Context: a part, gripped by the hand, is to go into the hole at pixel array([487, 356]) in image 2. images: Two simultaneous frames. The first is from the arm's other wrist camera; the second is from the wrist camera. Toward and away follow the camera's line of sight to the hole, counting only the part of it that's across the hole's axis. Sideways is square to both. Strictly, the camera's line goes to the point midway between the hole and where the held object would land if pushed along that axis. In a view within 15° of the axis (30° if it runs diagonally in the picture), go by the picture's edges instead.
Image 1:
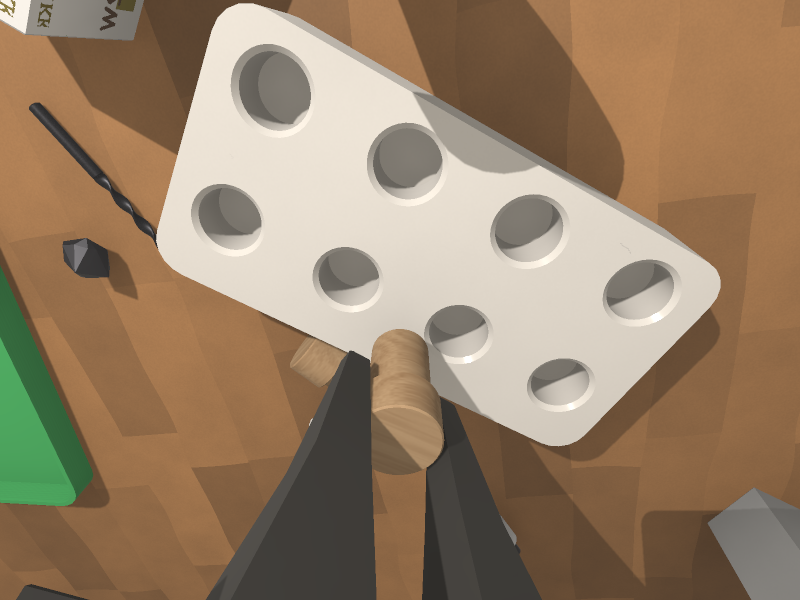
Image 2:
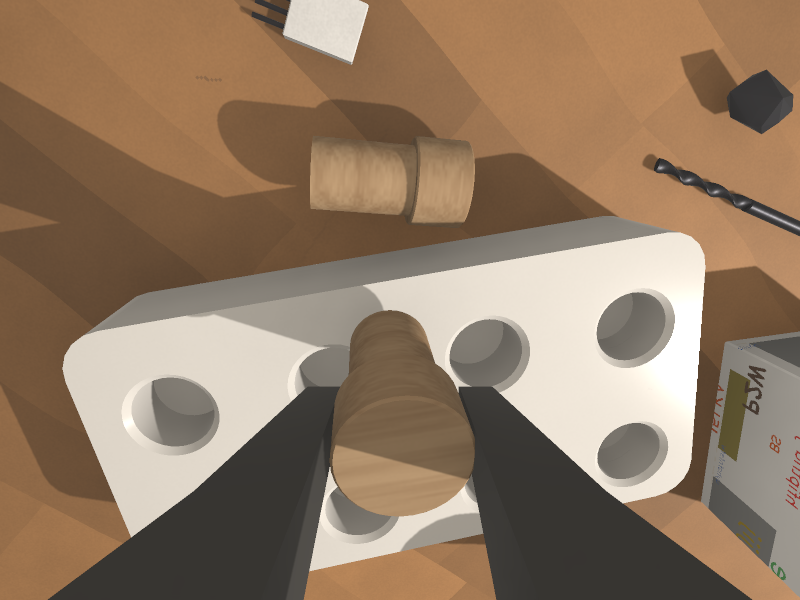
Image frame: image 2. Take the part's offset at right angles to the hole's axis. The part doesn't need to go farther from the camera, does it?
Yes, it does.

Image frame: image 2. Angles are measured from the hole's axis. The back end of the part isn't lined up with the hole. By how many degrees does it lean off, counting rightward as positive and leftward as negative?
-3°

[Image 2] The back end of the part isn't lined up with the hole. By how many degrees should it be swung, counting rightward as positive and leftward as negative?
+3°

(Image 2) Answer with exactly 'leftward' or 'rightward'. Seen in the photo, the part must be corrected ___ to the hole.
rightward

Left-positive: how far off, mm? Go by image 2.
22.1 mm

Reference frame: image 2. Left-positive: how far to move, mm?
-22.1 mm
